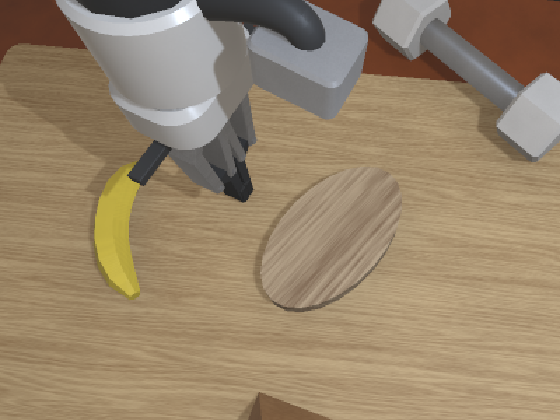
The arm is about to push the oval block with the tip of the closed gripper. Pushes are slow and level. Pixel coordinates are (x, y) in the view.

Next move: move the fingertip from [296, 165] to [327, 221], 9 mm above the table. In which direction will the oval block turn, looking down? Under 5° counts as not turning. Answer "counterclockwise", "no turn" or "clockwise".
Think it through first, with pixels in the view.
In the view, it goes mostly down.
The center of mass is at [333, 236].
The push's line passes through the center of mass.
Pushing down, through the center of mass, slides it with almost no turn.
Answer: no turn
